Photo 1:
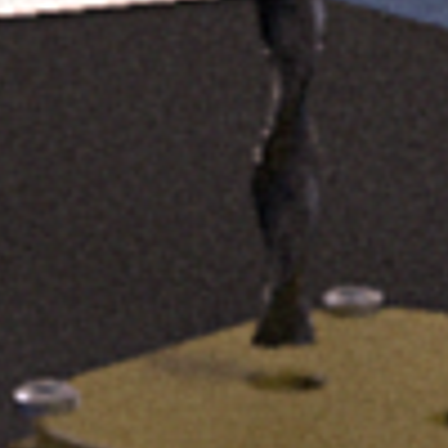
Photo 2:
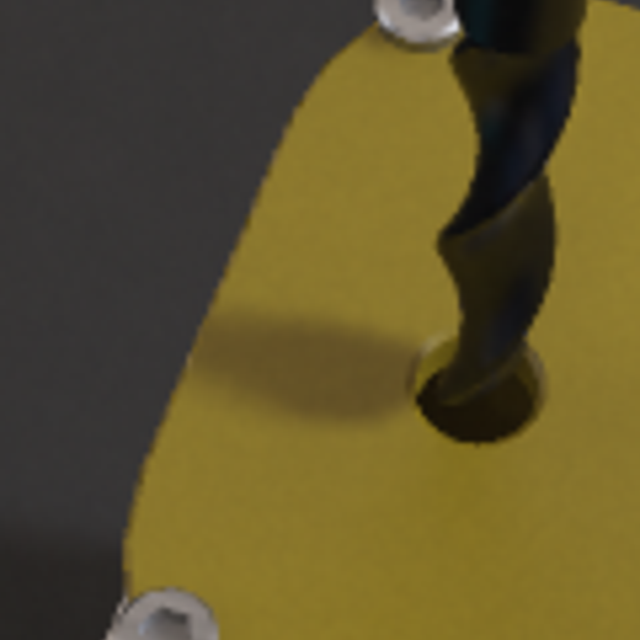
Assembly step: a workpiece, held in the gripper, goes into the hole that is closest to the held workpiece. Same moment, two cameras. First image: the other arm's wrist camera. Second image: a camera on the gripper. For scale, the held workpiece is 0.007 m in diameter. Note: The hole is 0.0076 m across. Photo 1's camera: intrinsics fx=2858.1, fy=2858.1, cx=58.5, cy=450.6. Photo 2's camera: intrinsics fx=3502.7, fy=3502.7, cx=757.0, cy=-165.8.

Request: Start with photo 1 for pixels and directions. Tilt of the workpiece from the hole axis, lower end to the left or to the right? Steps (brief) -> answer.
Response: Lower end at x=283, y=344
30 mm back along its center line: x=291, y=36
If it were straight, that would be at x=282, y=38
The difference has a component of 9.0 px to the right
At about 10.59 px/mm, that's 9.0 / 10.59 = 0.8 mm
Its top leans asin(0.8 / 30) = 2° that way, so its lower end points to the left
Answer: Left

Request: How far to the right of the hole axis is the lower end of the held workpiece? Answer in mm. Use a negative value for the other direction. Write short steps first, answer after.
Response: Lower end at x=283, y=344, hole at x=286, y=380
Gap along the axis ≈ 4.0 mm
Pushed straight in, it lands at x=283, y=383
Its miss has a component of 2.8 px to the left
Scale that way ≈ 10.2 px/mm
Offset = 2.8 / 10.2 = 0.3 mm
Answer: -0.3

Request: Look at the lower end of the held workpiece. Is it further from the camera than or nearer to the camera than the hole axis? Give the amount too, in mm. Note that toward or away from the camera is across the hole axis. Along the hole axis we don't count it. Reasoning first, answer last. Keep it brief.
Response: Photo 1: lower end at x=283, y=344, hole at x=286, y=380
Photo 2: lower end at x=482, y=367, hole at x=477, y=384
Let g be the gap along the axis, d the offset away from photo 1's camera, and s the offset to the right in photo 1
s ≈ -0.3 mm
In photo 1 it looks 3.5 mm out along the axis: 0.96 g + 0.28 d = 3.5
In photo 2 it looks 1.0 mm out along the axis: 0.47 g + 0.78 d + 0.41 s = 1.0
Solving: g = 3.9 mm, d = -0.9 mm
Answer: 0.9 mm nearer

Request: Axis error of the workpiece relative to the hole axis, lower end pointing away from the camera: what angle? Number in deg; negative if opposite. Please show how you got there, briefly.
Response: If it were straight, the workpiece would be seen about 74° from end-on
It's seen about 77° from end-on
Its top leans 77 - 74 = 3° further from the camera, so its lower end points nearer to the camera
Answer: -3

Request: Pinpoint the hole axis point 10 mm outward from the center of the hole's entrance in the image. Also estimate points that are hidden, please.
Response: x=286, y=282

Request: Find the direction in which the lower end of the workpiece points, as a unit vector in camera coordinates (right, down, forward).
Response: [-0.01, 0.96, 0.27]

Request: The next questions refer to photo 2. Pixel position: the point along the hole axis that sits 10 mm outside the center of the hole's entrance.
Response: x=484, y=302

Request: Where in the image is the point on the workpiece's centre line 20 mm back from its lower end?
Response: x=502, y=177

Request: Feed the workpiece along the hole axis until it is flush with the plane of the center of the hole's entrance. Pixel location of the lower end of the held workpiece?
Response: x=479, y=399
